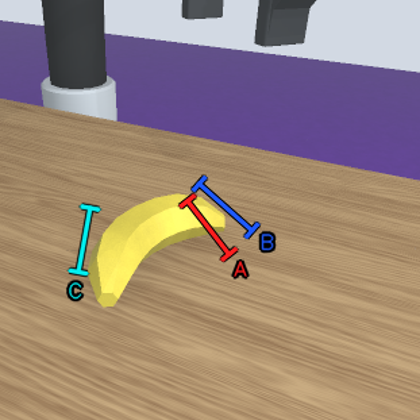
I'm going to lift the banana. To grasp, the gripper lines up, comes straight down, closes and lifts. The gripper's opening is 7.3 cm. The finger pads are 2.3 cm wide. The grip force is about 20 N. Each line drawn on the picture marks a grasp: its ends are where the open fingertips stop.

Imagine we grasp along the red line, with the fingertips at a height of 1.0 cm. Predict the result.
It's held firmly, and lifts cleanly.
